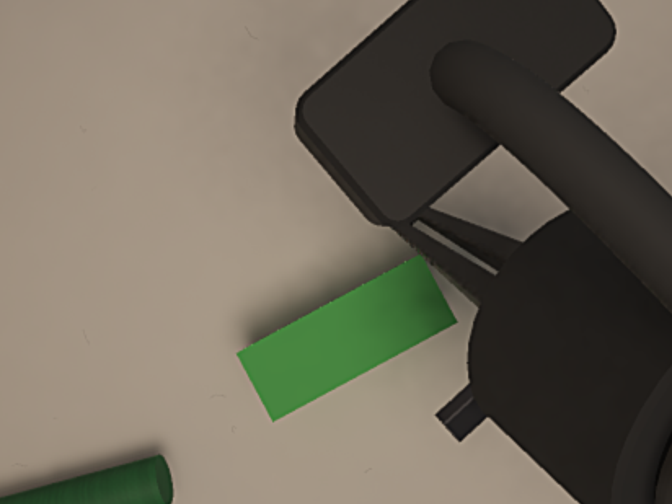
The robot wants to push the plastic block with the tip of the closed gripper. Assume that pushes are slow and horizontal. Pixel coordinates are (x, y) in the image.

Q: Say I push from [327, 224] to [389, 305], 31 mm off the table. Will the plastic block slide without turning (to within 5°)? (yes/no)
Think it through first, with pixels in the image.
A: In the image, it goes mostly down.
The center of mass is at [345, 335].
The push's line passes right of the center of mass.
Pushing down, right of the center of mass, turns it clockwise.
Answer: no
